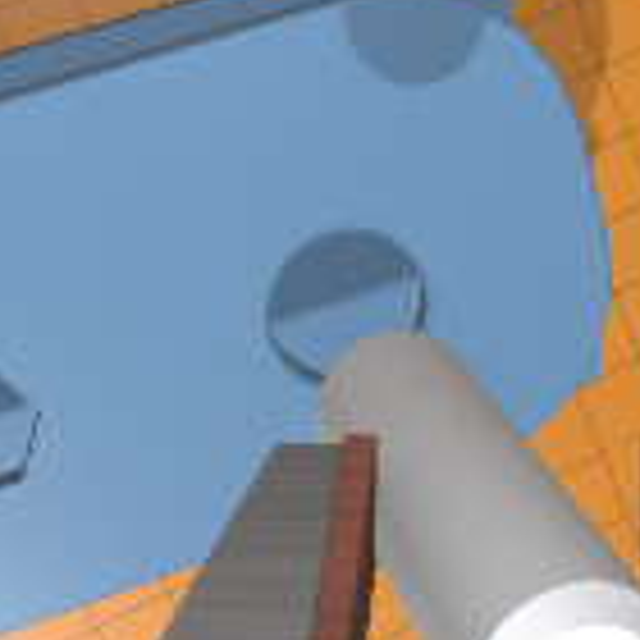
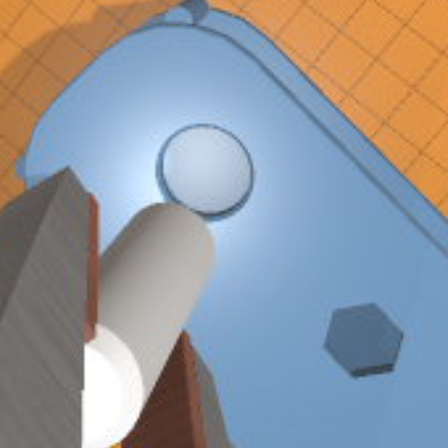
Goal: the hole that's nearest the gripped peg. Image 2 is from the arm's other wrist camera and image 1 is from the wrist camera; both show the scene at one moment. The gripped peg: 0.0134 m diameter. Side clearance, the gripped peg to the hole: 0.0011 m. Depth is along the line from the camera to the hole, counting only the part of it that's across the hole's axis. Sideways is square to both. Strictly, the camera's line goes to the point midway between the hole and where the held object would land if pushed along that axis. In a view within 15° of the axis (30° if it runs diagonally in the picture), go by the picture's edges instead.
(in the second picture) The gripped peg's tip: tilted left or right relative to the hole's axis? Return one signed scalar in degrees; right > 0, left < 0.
2
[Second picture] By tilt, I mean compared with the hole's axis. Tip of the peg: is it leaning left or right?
Right.
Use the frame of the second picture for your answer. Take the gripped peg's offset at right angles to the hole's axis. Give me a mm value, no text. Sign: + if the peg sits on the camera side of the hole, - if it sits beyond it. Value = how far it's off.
-2
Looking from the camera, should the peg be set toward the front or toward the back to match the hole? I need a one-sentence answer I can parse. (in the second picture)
It should be set toward the front.
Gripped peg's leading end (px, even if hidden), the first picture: (390, 403)
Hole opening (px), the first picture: (350, 309)
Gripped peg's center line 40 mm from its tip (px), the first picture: (533, 622)
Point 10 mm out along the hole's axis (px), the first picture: (368, 341)
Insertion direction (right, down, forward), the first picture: [-0.24, -0.08, 0.97]
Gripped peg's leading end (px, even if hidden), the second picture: (170, 245)
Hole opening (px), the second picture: (204, 173)
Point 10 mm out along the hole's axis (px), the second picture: (195, 189)
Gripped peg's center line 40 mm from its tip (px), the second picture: (100, 351)
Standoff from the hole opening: 31 mm
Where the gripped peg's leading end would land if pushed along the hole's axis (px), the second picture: (201, 186)
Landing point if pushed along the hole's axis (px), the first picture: (332, 294)
